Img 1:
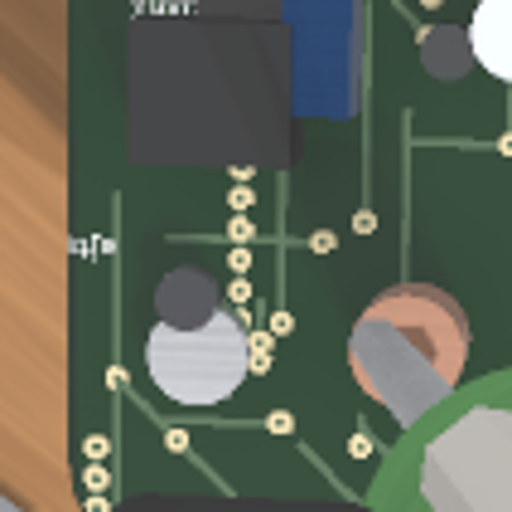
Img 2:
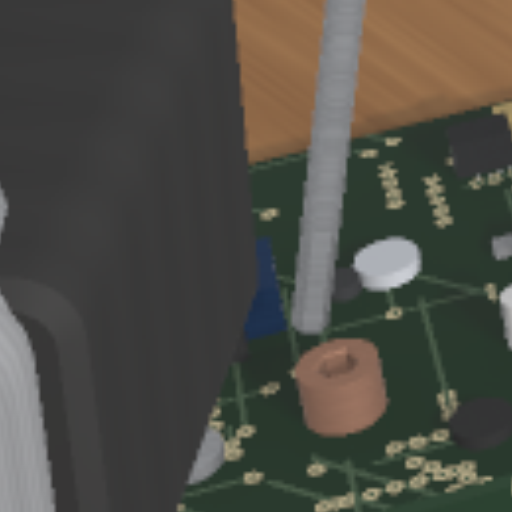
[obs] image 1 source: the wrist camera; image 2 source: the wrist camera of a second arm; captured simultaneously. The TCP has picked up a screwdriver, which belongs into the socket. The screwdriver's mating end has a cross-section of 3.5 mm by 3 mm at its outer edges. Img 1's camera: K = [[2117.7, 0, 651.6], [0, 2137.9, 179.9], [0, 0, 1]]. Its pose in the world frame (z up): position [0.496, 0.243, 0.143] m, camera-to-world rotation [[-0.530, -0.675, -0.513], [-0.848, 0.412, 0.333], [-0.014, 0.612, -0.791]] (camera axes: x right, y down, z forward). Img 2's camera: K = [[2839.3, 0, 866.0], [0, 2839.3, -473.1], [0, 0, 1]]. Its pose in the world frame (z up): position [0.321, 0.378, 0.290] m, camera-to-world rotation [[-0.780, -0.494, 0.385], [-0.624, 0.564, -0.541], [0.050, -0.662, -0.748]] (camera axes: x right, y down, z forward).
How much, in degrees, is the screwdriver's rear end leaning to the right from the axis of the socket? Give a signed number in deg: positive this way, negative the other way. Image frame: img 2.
16
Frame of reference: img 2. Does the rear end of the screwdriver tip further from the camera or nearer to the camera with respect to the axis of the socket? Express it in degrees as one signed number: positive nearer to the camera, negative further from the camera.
-1
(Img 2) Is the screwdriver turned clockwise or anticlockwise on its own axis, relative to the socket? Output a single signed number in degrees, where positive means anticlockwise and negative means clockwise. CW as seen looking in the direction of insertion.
0
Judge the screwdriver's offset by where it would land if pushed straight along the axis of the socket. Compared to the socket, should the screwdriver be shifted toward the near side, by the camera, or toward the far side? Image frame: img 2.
Toward the near side, 1.5 mm.
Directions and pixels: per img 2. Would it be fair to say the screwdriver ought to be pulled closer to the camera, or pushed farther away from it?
pulled
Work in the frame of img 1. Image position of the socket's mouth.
[406, 352]
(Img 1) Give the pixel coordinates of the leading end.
[373, 341]
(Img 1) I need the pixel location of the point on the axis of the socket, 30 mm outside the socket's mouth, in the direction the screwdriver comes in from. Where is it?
[344, 469]
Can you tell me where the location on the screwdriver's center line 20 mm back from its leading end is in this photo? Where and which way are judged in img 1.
[426, 406]
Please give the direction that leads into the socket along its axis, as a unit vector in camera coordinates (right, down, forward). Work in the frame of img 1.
[0.00, -0.13, 0.99]
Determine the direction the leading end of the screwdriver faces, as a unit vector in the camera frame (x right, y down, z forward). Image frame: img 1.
[-0.27, -0.11, 0.96]
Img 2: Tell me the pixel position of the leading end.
[309, 325]
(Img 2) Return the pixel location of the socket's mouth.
[336, 363]
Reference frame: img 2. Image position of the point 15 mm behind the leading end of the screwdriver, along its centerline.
[325, 180]
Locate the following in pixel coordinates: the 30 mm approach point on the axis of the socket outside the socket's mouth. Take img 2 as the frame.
[279, 82]
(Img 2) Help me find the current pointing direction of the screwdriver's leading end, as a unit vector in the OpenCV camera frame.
[-0.15, 0.96, 0.24]
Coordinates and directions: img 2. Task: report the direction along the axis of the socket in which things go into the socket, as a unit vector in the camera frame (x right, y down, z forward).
[0.11, 0.94, 0.33]
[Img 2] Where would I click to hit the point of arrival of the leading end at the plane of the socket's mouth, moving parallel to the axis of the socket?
[316, 359]
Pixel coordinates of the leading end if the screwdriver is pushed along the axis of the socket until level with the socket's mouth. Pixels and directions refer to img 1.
[380, 330]
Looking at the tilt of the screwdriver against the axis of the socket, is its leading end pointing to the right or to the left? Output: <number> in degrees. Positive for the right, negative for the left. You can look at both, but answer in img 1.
-16
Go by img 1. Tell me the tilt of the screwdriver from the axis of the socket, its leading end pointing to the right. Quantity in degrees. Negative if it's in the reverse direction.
-16
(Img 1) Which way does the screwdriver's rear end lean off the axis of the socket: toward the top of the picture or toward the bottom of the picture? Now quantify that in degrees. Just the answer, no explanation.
1° up
